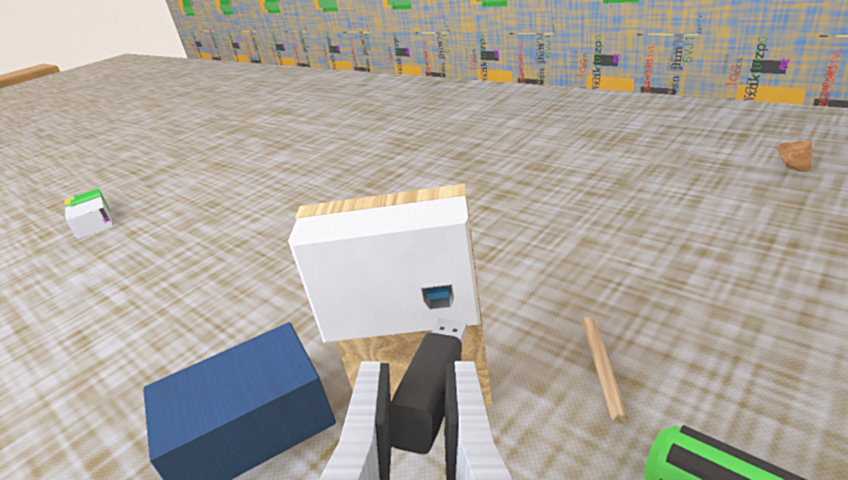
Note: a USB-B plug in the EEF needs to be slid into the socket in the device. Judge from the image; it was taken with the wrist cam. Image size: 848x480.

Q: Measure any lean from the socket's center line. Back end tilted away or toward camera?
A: toward
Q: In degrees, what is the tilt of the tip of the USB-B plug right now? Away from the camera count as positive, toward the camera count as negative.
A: +14°
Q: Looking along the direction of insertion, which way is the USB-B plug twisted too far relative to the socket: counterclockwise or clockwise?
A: clockwise
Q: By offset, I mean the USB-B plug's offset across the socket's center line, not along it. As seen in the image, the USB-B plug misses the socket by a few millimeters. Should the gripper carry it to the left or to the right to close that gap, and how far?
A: To the left, 4 mm
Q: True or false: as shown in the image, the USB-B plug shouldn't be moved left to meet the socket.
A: False
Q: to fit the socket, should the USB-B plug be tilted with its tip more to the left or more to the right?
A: left
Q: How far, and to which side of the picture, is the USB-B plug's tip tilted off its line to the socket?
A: 14° to the right
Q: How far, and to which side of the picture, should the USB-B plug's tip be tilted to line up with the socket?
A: 14° to the left
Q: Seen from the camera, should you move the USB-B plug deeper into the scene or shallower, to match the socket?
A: Shallower
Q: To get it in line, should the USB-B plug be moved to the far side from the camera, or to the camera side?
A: To the camera side, 3 mm.
